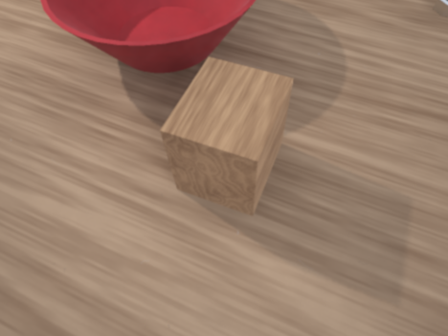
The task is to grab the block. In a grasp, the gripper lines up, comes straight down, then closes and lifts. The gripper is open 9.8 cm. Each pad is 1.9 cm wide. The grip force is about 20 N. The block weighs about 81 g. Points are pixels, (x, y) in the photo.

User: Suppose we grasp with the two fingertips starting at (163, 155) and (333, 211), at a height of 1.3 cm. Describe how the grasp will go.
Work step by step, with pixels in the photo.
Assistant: Way in: clear.
The fingers overlap it by 4.0 cm from their tips.
Width at the pads: 4.8 cm
Once gripped, the pads press on it head-on.
Weight: about 81 g
Center of mass: (231, 137), 1.6 cm horizontally from the middle of where it's gripped
The pads can hold that.
Answer: It's held firmly, and lifts cleanly.
